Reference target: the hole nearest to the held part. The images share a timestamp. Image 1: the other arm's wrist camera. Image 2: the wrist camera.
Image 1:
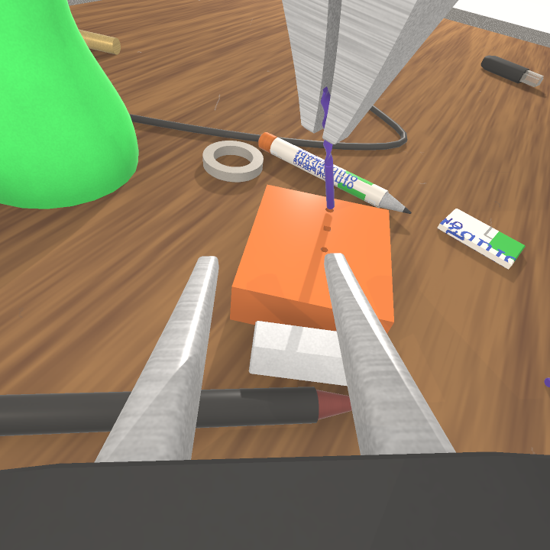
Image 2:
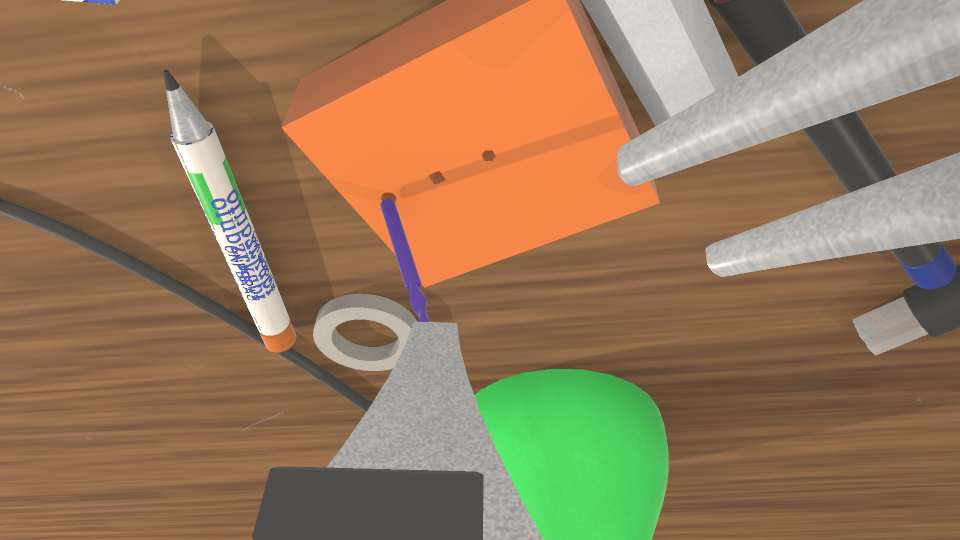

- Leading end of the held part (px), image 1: (330, 206)
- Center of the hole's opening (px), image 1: (329, 209)
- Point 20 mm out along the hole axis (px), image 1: (341, 168)
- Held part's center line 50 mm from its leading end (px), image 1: (325, 99)
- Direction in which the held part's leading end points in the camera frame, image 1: [0.16, 0.50, 0.85]
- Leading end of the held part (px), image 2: (387, 203)
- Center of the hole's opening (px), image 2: (388, 198)
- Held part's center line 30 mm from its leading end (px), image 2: (421, 310)
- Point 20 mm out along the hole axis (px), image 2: (376, 263)
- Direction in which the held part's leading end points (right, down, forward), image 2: [-0.30, -0.75, 0.59]
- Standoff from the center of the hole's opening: 1.6 mm
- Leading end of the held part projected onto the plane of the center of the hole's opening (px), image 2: (388, 198)
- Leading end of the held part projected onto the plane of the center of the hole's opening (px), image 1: (329, 209)
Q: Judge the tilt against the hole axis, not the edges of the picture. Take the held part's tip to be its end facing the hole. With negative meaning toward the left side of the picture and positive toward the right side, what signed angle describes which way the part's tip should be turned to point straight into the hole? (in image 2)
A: +20°
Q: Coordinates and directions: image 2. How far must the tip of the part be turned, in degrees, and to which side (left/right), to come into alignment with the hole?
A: 20 degrees, right
